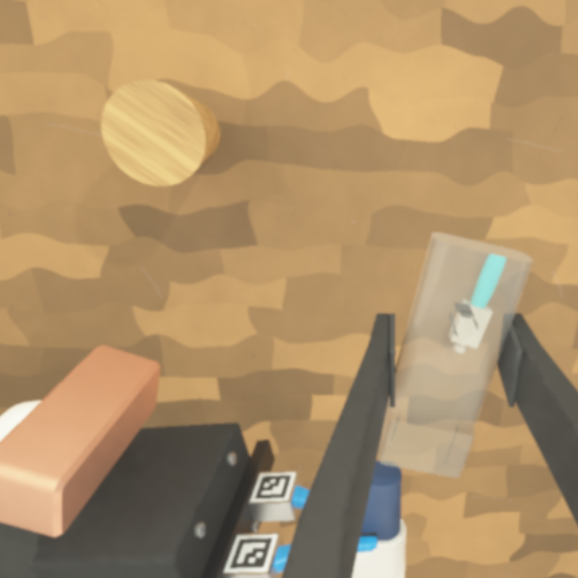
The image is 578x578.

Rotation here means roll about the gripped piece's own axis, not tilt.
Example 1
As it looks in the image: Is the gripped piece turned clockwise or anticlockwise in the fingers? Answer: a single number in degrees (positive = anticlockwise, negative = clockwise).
1

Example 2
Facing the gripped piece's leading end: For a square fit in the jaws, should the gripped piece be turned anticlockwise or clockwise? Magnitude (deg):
anticlockwise, 1°

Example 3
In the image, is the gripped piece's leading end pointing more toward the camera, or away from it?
away
